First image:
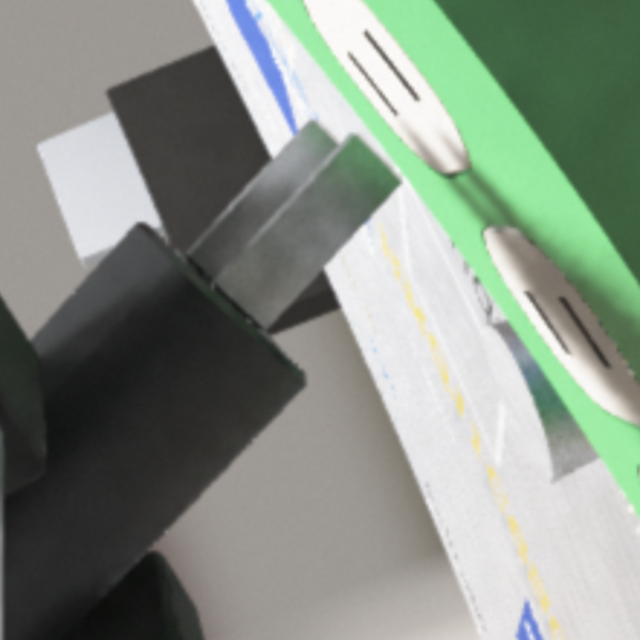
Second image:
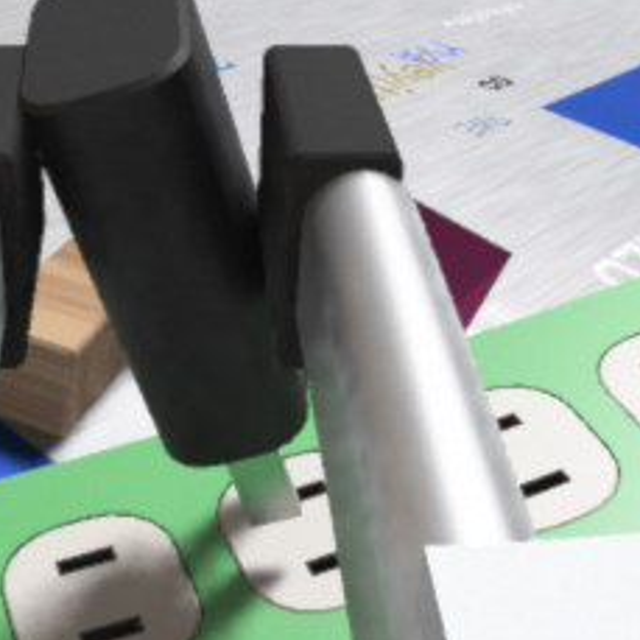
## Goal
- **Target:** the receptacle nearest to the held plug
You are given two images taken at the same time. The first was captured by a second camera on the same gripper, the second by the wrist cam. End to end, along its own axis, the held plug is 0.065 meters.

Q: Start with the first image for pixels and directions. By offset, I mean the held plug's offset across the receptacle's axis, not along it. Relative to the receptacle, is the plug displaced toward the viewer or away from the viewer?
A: Away from the viewer

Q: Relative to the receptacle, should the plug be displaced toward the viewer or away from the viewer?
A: Toward the viewer

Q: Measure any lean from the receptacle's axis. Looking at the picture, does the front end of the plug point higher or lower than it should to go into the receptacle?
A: higher

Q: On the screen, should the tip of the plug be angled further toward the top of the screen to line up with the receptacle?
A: No

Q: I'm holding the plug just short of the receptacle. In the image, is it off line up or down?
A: down

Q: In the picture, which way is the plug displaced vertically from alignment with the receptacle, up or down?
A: Down
